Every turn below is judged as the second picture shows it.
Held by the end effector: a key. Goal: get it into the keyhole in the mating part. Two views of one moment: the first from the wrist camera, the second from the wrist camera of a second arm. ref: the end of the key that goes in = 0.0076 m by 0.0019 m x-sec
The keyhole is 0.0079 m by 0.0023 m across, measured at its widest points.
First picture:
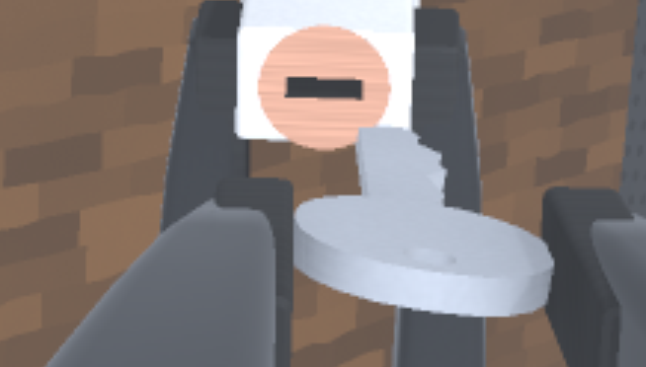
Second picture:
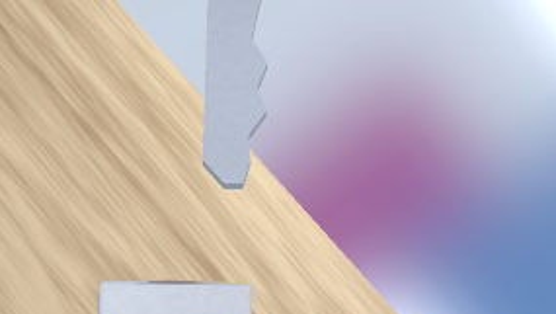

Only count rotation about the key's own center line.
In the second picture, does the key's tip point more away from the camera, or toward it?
toward

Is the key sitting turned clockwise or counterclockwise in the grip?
counterclockwise
